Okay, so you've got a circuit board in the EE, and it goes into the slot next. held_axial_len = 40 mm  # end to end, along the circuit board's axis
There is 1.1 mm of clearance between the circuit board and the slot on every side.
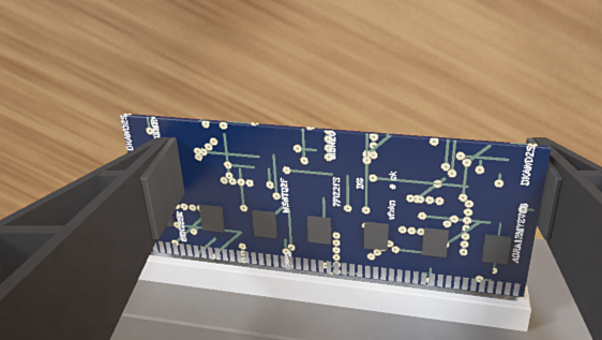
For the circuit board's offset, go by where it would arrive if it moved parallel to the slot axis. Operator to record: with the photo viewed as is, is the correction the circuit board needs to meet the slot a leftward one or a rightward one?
Leftward
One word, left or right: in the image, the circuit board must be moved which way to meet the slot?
left
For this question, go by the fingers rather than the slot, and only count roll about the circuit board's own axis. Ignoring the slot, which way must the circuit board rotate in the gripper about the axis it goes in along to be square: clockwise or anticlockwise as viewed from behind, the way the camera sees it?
anticlockwise
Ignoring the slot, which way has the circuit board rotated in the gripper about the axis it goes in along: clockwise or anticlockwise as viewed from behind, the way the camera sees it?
clockwise
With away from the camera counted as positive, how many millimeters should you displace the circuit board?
1.6 mm
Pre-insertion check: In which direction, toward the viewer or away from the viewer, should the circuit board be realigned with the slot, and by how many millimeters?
Away from the viewer, 1.6 mm
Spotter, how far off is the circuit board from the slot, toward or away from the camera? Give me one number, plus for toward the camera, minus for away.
+1.6 mm
